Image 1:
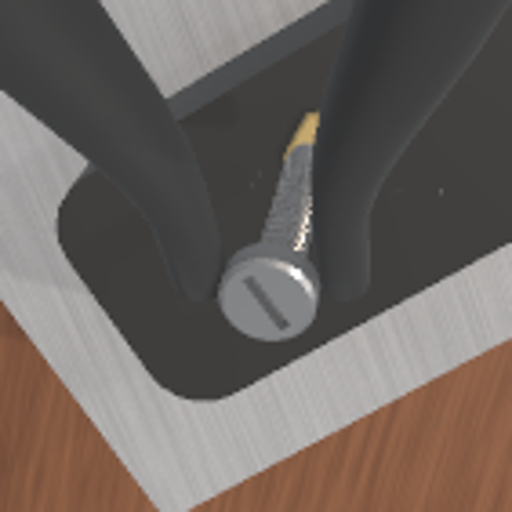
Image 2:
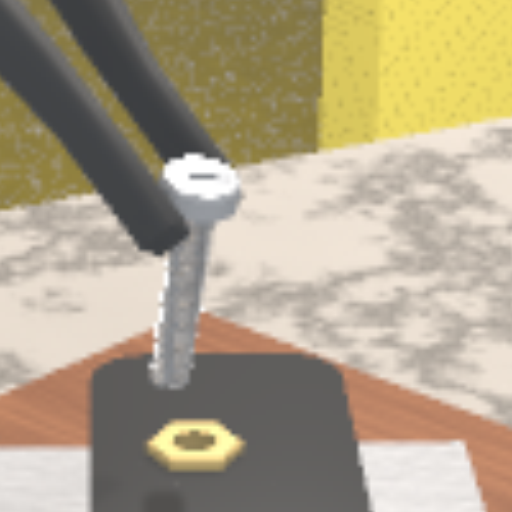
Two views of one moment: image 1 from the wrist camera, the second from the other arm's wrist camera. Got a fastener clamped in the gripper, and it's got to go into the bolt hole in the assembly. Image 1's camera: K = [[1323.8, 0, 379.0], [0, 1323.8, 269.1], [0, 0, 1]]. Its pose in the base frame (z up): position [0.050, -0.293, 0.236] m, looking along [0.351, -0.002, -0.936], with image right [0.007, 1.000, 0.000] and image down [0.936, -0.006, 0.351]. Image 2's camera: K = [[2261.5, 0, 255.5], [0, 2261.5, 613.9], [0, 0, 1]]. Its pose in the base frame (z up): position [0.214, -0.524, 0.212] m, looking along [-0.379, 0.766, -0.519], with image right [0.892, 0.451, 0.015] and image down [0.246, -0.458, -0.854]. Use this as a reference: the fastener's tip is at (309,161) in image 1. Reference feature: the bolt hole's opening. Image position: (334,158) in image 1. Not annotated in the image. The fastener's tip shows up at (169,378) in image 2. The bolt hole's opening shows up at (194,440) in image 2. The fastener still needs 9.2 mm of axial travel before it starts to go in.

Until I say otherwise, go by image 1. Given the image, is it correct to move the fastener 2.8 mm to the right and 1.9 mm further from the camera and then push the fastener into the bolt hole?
No. Tilt the fastener's rear end 4 degrees to the right and 13 degrees nearer to the camera, pivoting on its tip. Then make that move, and slide it straight in.
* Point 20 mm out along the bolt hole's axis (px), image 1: (328,209)
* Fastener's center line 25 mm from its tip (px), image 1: (273,280)
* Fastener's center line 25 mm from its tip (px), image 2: (196,205)
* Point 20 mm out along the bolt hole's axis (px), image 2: (195,294)
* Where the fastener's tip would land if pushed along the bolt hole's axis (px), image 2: (169,444)
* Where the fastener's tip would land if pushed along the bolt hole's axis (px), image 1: (313,139)
